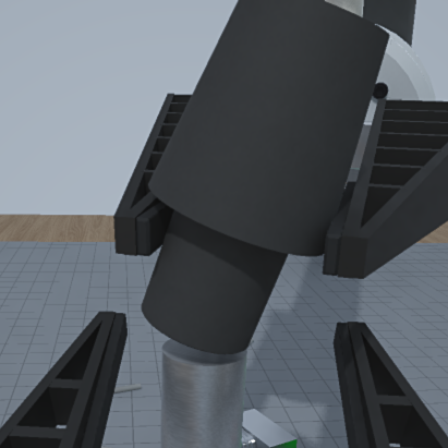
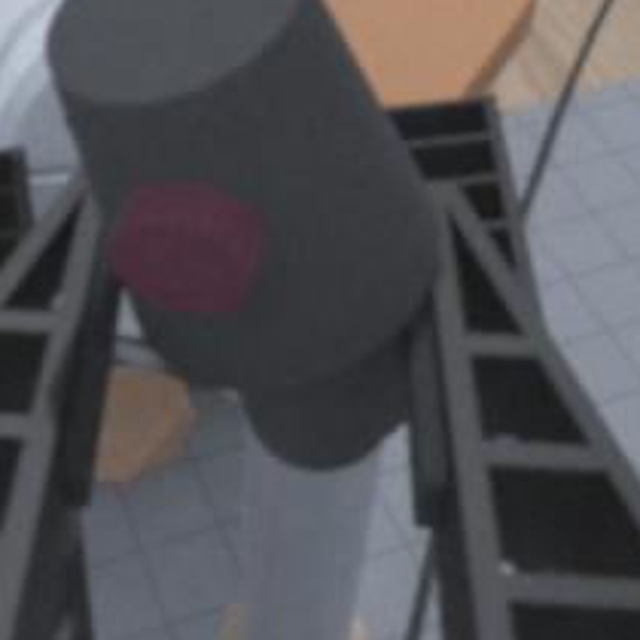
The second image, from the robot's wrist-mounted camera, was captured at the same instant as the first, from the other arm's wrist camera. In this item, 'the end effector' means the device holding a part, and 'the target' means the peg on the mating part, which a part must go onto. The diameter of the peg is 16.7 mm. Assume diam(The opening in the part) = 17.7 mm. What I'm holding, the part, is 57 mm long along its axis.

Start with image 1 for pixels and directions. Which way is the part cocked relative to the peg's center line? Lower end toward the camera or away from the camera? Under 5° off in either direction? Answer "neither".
neither
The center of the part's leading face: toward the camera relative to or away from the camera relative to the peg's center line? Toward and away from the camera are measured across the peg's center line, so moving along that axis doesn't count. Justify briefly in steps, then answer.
Image 1: lower end at (195, 324), peg at (204, 348)
Image 2: lower end at (334, 377), peg at (317, 410)
Let g be the gap along the axis, d the offset away from image 1's camera, and s the offset to the right in image 1
s ≈ -2.0 mm
In image 1 it looks 4.6 mm out along the axis: 0.93 g + 0.38 d = 4.6
In image 2 it looks 4.1 mm out along the axis: 0.58 g - 0.77 d - 0.29 s = 4.1
Solving: g = 5.2 mm, d = -0.6 mm
Answer: toward
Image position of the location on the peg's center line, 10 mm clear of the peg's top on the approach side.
(206, 300)
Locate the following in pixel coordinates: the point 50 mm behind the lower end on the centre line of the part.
(299, 56)
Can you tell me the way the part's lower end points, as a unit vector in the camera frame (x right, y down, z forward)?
[-0.33, 0.86, 0.39]
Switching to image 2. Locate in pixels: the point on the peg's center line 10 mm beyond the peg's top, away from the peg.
(322, 359)
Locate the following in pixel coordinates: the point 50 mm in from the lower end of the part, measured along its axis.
(197, 65)
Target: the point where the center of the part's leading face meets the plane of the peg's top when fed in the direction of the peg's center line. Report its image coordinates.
(331, 403)
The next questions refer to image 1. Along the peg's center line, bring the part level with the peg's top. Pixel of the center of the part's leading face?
(194, 349)
